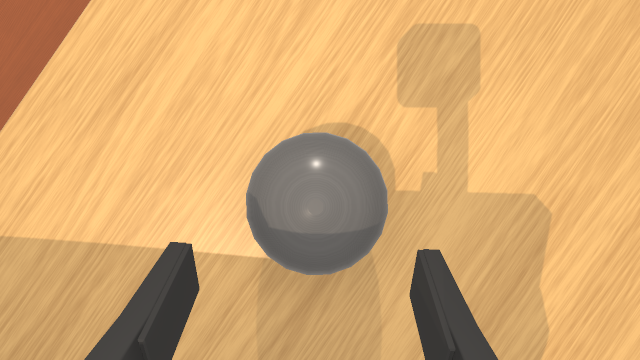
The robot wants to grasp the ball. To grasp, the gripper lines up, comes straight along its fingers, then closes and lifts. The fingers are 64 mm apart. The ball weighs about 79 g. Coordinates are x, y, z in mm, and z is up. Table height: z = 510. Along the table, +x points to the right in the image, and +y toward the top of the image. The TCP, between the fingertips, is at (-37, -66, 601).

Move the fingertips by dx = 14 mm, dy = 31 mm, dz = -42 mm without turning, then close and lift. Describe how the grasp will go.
A finger hits the ball on the way in.
